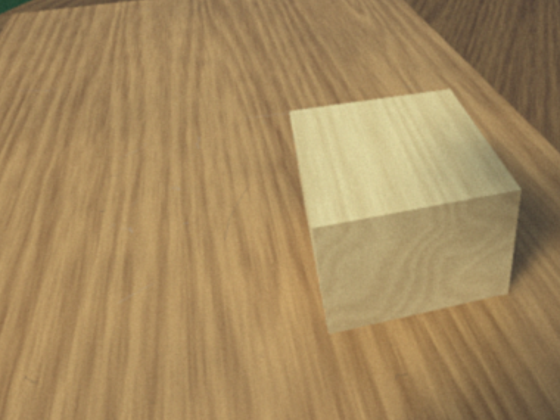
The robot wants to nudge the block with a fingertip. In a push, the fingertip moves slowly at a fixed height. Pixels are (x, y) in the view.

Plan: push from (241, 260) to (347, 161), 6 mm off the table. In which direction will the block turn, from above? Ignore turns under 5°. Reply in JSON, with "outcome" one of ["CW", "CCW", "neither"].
{"outcome": "CW"}
